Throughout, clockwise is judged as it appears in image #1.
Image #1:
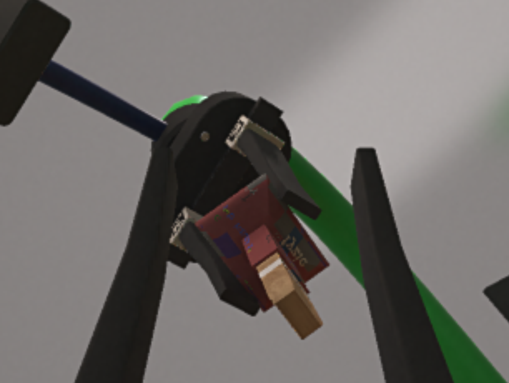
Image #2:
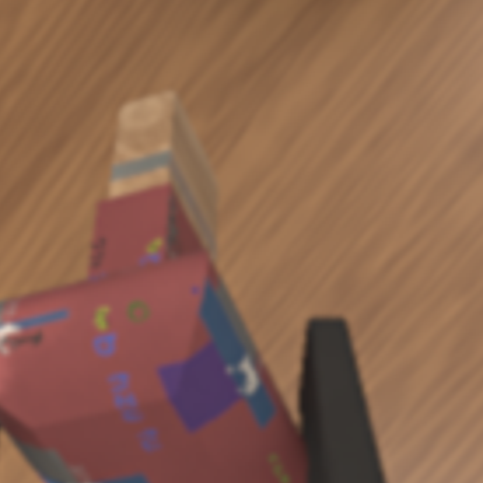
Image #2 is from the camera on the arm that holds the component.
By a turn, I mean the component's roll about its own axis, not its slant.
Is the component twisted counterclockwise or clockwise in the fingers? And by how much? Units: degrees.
clockwise, 22.4°

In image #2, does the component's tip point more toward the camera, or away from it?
away
